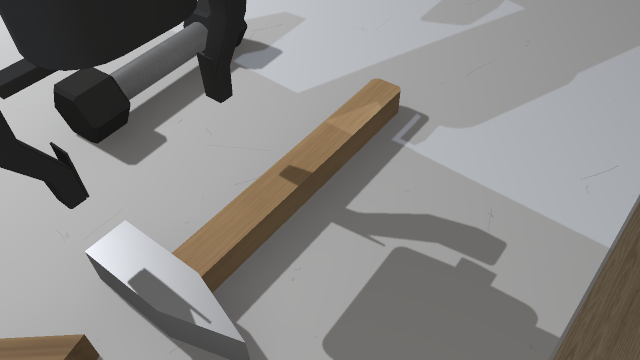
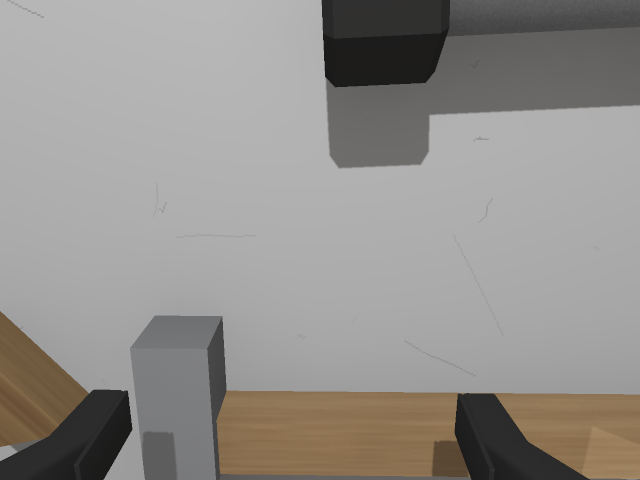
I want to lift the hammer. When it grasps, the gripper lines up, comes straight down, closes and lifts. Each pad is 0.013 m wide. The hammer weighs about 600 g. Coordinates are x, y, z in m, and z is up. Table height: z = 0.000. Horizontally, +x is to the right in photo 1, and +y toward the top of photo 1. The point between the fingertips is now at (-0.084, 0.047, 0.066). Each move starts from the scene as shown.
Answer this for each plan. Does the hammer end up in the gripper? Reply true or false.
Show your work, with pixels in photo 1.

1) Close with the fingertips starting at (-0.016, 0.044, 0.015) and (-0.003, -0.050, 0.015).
Open fingertips: (279, 202) and (295, 340)
Their height above the table: 0.015 m
Way in: a finger hits the hammer at (268, 195).
Answer: false

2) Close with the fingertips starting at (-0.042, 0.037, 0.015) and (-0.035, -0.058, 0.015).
Open fingertips: (238, 211) and (230, 356)
Their height above the table: 0.015 m
Way in: a finger hits the hammer at (228, 204).
Answer: false
